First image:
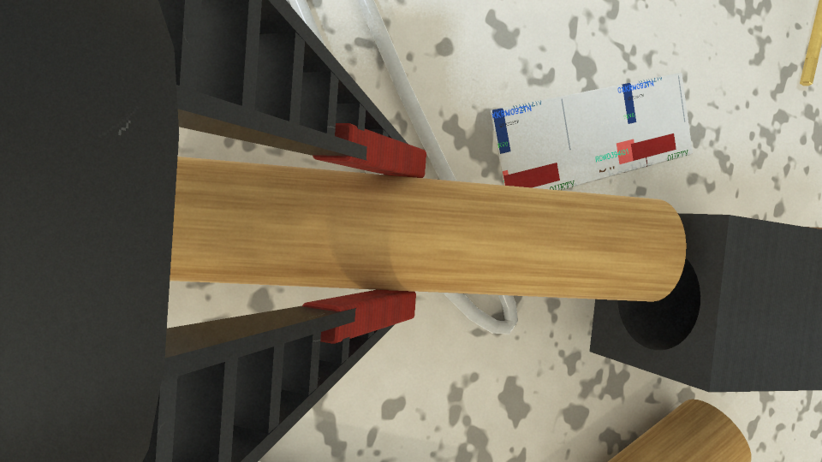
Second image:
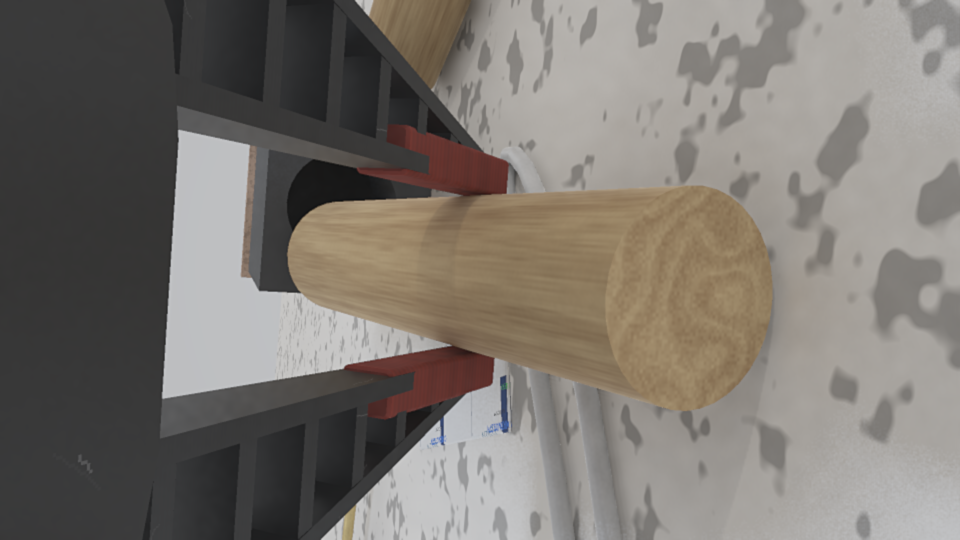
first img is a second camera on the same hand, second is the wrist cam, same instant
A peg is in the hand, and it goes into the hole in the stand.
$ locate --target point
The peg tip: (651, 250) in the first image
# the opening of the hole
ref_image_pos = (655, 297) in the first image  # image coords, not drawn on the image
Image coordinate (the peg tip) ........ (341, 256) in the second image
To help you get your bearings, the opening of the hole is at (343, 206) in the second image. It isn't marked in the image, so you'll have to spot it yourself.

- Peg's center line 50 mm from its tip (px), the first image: (481, 238)
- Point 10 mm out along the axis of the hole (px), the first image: (628, 295)
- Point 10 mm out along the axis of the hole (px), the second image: (349, 207)
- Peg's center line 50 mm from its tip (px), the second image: (423, 266)
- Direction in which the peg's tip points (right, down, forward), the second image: [-0.50, -0.05, 0.86]
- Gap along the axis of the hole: 3.9 mm
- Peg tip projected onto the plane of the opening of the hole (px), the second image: (338, 255)
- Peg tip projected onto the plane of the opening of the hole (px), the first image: (661, 251)
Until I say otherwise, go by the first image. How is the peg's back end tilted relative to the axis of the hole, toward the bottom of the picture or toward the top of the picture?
Down
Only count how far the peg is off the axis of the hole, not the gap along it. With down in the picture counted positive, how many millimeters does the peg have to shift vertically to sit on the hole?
12.9 mm
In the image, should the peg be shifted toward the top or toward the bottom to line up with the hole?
Toward the bottom
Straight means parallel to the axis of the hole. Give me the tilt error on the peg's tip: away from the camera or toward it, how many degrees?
Toward the camera, 11°
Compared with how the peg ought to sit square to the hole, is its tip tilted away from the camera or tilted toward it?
Toward it
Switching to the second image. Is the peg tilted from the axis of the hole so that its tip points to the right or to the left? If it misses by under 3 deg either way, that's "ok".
Left
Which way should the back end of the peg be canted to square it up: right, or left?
It should be canted left.
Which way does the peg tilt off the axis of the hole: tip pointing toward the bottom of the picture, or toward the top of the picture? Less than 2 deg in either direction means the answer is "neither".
neither
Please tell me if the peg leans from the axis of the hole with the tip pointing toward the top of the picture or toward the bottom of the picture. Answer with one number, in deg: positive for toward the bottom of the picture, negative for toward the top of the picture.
1
